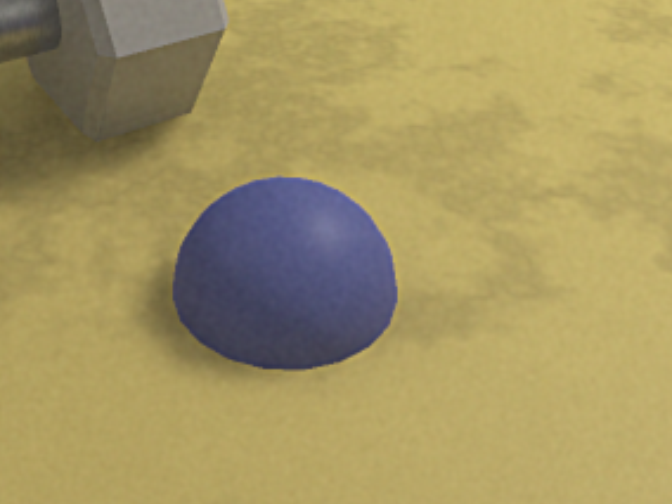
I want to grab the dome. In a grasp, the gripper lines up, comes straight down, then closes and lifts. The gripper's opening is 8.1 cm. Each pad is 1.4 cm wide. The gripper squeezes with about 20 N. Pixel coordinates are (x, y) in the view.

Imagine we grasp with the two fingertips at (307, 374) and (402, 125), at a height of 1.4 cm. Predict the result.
It slips out of the fingers as they lift.
